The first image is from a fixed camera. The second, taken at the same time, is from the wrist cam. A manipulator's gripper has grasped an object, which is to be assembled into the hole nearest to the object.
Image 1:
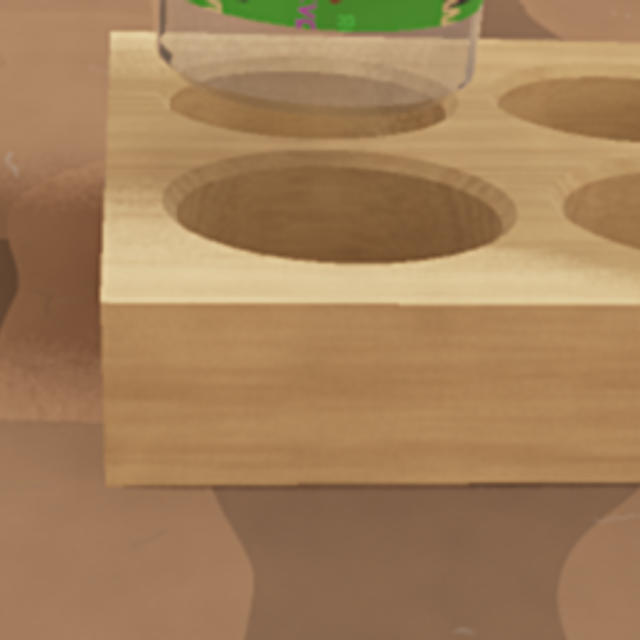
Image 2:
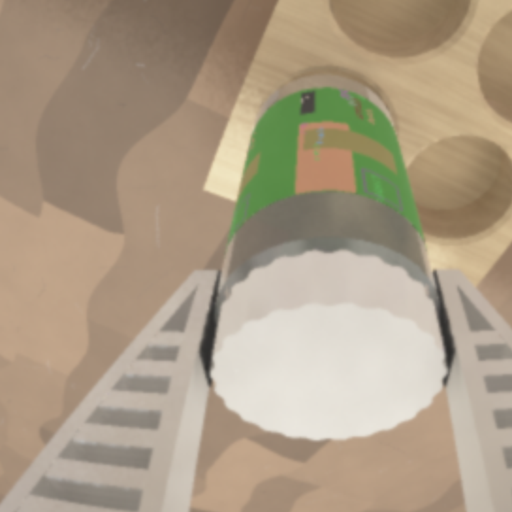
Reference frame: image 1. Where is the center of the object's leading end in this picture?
(315, 70)
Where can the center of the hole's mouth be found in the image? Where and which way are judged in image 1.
(340, 202)
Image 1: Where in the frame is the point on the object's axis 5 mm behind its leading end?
(317, 34)
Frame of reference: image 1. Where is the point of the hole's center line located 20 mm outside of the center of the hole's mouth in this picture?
(346, 61)
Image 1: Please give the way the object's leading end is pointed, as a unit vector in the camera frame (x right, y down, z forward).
[-0.08, 0.85, 0.53]
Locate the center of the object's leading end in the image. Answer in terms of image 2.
(323, 138)
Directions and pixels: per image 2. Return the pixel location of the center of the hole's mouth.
(326, 134)
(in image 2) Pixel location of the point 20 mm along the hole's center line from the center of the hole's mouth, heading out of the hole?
(326, 161)
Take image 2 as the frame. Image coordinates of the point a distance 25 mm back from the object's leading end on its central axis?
(324, 181)
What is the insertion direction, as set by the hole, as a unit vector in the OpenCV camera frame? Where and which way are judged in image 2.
[0.00, -0.61, 0.79]
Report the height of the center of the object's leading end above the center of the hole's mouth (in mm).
17
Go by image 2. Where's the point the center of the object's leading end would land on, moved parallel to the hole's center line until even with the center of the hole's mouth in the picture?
(323, 117)
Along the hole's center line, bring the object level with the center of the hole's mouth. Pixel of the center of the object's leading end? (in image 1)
(311, 189)
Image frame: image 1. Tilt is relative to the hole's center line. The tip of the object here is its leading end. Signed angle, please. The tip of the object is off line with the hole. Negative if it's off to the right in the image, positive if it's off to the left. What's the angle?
2°
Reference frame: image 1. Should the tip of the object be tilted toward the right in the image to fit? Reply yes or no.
yes
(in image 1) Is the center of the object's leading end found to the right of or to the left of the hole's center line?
left
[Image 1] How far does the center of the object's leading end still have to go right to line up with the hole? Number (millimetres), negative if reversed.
4
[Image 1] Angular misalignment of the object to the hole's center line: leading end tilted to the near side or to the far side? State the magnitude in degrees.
2 degrees to the far side
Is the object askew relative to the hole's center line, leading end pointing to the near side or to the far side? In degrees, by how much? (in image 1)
2 degrees to the far side
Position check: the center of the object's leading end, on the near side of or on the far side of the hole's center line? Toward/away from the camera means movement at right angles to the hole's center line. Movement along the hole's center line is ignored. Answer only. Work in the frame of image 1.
far side
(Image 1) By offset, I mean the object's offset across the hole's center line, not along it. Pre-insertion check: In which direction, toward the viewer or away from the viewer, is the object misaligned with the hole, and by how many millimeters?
Away from the viewer, 5 mm
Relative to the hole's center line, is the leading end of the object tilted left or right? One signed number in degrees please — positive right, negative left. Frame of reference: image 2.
-1
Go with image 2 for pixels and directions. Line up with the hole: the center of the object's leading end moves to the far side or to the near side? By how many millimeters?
7 mm to the far side
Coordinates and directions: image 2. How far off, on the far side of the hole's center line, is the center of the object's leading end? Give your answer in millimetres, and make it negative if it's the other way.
-7
